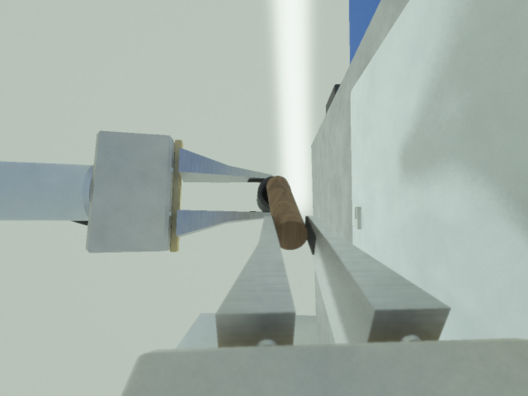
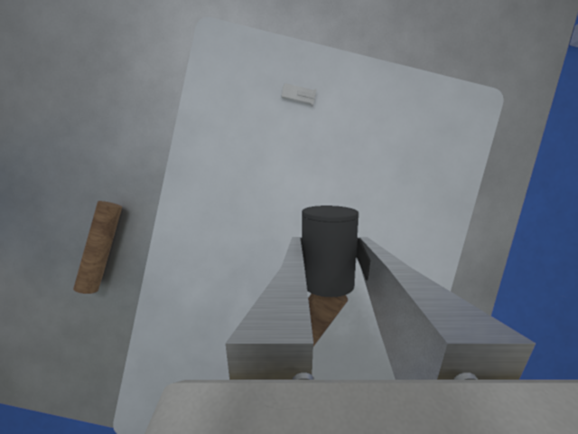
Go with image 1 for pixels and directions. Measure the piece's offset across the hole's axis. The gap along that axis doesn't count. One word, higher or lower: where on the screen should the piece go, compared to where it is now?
lower

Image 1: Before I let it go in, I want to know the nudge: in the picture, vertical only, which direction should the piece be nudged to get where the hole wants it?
Down

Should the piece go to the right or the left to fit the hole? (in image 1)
It should go to the left.

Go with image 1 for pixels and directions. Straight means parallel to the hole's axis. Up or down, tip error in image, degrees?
Up 32°
